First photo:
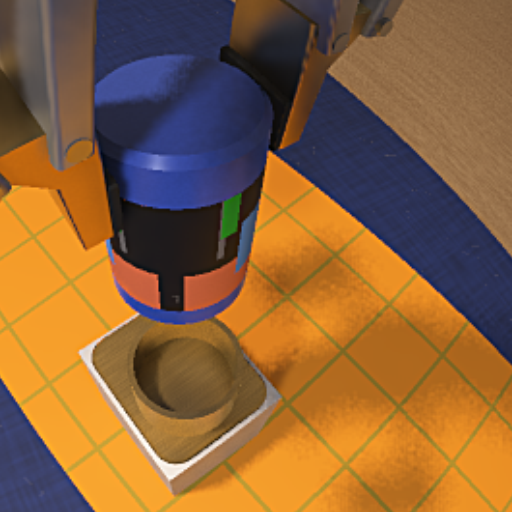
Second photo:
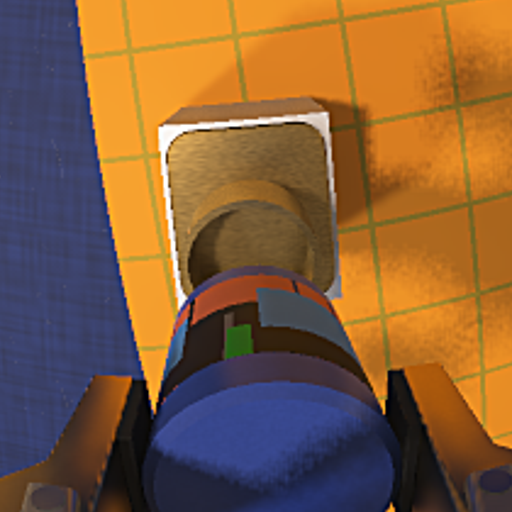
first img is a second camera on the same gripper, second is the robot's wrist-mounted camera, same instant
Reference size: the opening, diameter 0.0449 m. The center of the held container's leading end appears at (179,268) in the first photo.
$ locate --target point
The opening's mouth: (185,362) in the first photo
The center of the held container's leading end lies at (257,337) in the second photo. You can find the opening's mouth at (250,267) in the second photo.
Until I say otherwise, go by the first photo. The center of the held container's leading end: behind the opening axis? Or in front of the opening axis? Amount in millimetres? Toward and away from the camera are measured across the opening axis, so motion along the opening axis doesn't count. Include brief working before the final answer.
The first photo: leading end at (179,268), opening at (185,362)
The second photo: leading end at (257,337), opening at (250,267)
Let g be the gap along the axis, d the offset away from the first photo's camera, and s the offset to the right in the first photo
s ≈ -1.4 mm
In the first photo it looks 28.8 mm out along the axis: 0.35 g + 0.94 d + 0.01 s = 28.8
In the second photo it looks 18.5 mm out along the axis: 0.35 g - 0.81 d + 0.47 s = 18.5
Solving: g = 67.5 mm, d = 5.5 mm
Answer: 5.5 mm behind
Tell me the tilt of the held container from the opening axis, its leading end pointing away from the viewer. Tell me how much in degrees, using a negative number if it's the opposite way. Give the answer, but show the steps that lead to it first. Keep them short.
If it were straight, the held container would be seen about 32° from end-on
It's seen about 35° from end-on
Its tail end leans 35 - 32 = 3° away from the viewer, so its leading end points toward the viewer
Answer: -3
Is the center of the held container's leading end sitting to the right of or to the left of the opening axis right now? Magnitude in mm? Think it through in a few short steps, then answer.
Leading end at (179,268), opening at (185,362)
Gap along the axis ≈ 67.5 mm
Pushed straight in, it lands at (182,351)
Its miss has a component of 3.1 px to the left
Scale that way ≈ 2.32 px/mm
Offset = 3.1 / 2.32 = 1.3 mm
Answer: 1.3 mm left
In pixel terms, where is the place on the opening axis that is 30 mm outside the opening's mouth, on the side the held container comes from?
(185,333)
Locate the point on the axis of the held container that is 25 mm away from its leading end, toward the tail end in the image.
(178,215)
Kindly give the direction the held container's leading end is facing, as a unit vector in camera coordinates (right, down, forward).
[0.04, 0.53, 0.85]
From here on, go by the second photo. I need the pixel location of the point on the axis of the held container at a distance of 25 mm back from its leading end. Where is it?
(262,384)
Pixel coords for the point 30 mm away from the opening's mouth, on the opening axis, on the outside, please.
(250,299)
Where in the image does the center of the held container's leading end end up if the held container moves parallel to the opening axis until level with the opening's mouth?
(255,253)
